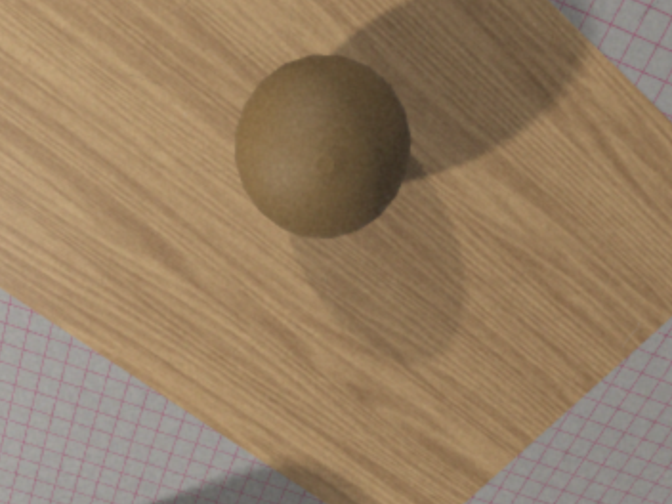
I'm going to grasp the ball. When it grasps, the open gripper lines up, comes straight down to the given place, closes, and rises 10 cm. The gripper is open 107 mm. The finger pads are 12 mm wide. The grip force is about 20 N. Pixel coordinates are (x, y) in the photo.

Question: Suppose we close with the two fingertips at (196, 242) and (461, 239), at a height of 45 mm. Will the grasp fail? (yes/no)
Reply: yes
